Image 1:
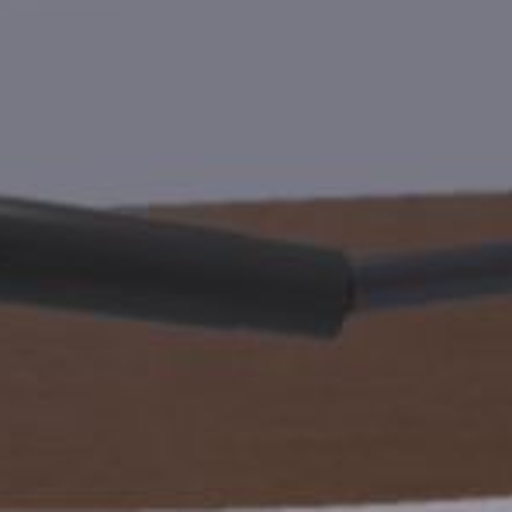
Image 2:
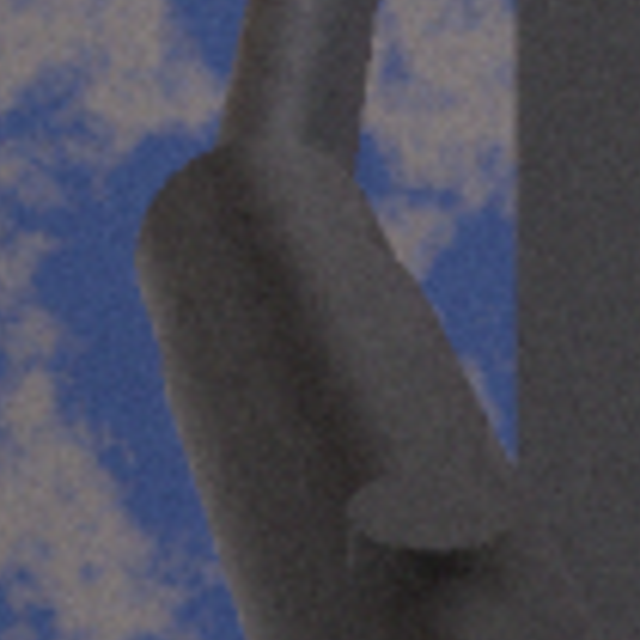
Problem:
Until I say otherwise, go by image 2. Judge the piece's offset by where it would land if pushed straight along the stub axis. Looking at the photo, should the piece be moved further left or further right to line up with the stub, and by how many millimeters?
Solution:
Further right, 0.7 mm
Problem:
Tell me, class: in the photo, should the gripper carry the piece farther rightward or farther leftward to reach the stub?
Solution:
It should carry it farther rightward.
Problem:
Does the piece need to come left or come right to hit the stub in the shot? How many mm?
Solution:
Right, 0.7 mm
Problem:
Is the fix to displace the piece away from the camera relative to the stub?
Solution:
No
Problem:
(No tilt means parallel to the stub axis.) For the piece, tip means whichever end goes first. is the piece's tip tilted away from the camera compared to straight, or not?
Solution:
yes
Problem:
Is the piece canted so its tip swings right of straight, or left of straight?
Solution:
Left
